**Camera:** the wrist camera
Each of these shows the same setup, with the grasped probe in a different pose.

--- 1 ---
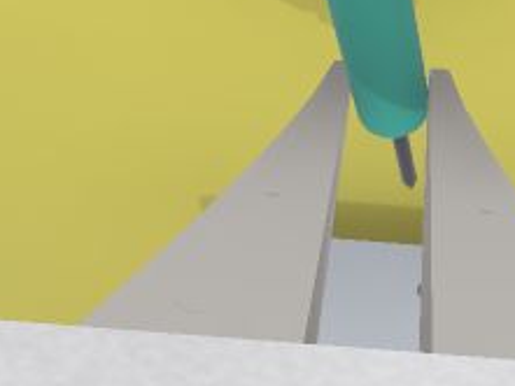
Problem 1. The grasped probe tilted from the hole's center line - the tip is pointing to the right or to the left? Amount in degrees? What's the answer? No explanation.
right, 8°

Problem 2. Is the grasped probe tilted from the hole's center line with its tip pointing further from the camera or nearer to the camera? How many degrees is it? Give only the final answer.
further, 5°

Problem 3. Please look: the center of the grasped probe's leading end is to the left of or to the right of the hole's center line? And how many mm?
left, 4.3 mm

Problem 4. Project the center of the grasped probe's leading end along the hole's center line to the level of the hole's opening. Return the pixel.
[401, 269]

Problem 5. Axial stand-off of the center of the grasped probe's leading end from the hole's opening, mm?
27.3 mm

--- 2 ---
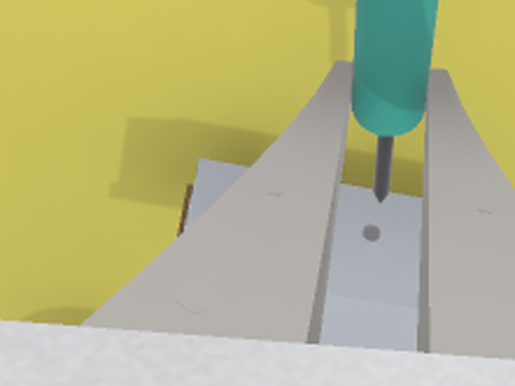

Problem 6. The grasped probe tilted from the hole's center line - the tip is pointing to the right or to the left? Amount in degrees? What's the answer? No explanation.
right, 9°

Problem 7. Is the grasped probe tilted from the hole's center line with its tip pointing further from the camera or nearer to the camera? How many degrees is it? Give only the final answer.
further, 8°

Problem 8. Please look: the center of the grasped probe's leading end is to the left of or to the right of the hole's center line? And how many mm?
left, 0.5 mm

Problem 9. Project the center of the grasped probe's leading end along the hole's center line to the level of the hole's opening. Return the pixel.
[365, 237]

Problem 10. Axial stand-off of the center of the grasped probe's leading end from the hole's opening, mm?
9.7 mm

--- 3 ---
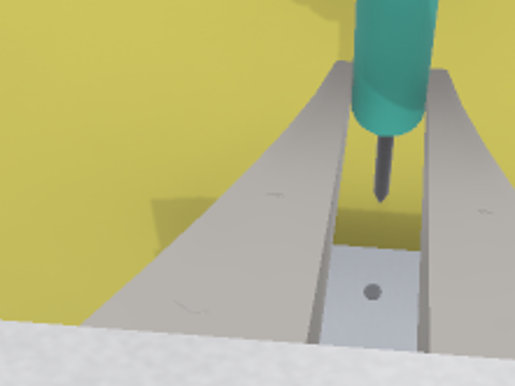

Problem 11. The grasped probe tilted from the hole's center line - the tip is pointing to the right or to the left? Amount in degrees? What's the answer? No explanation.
0°

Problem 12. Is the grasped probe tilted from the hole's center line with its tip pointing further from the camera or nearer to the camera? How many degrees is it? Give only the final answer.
0°

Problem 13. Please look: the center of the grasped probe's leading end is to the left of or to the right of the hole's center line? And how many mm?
0.0 mm

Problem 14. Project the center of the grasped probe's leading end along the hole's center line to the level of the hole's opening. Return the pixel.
[372, 291]

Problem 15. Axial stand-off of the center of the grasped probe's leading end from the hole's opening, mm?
29.6 mm
